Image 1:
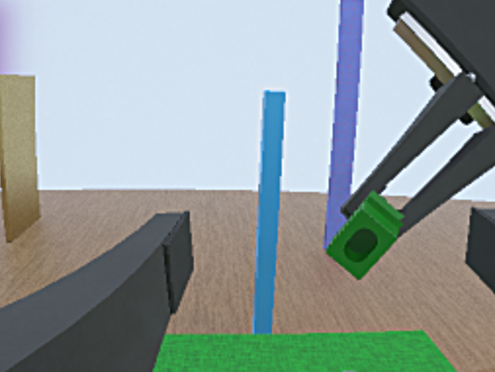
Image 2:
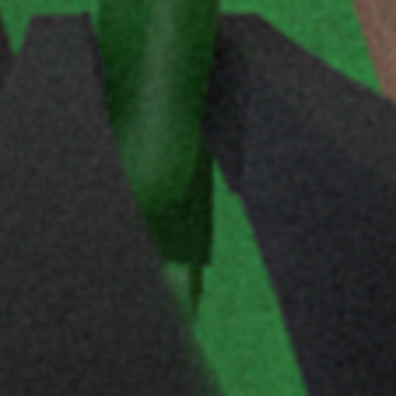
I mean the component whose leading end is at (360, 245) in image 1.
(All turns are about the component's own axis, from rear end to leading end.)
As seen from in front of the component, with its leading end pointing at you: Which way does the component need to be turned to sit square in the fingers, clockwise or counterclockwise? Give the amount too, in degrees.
9.0 degrees clockwise
